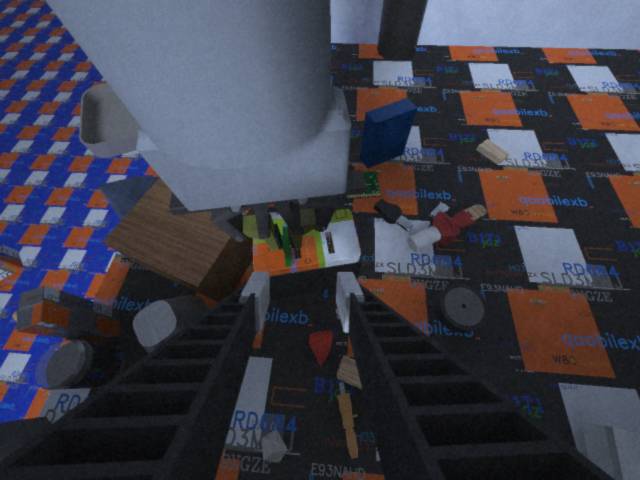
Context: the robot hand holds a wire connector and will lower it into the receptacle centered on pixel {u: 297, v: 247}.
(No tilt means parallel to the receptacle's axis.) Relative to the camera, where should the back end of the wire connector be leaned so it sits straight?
Toward the camera

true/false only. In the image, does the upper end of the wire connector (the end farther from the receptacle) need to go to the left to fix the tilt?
true

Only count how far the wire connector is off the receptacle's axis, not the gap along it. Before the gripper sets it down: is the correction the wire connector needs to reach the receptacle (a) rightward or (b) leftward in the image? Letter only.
a

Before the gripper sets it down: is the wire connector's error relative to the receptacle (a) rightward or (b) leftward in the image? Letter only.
b

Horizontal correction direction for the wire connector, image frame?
right

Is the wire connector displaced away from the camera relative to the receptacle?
No
